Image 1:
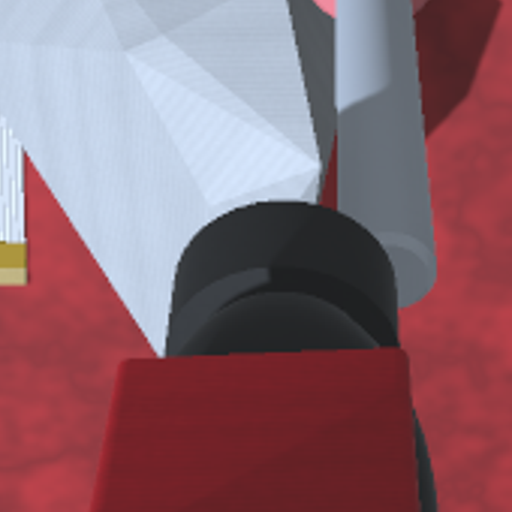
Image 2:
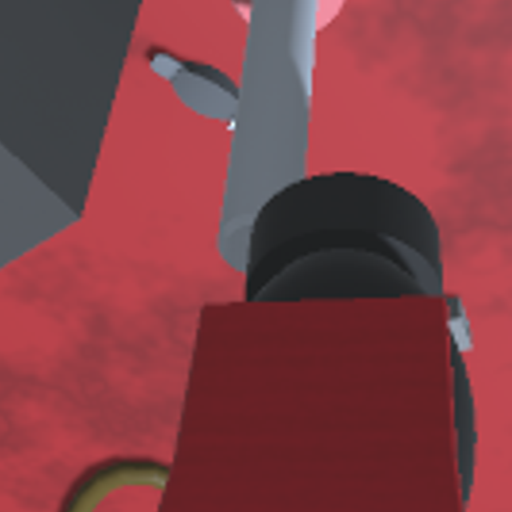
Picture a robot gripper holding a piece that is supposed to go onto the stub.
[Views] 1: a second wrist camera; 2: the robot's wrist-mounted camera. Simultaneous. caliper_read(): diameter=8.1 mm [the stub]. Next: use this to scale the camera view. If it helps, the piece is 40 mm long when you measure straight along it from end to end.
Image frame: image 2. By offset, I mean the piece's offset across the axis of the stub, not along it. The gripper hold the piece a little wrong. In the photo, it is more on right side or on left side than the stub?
Right side

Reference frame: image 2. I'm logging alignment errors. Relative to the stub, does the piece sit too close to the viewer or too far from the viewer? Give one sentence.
It sits too close to the viewer.

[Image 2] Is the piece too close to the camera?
Yes.
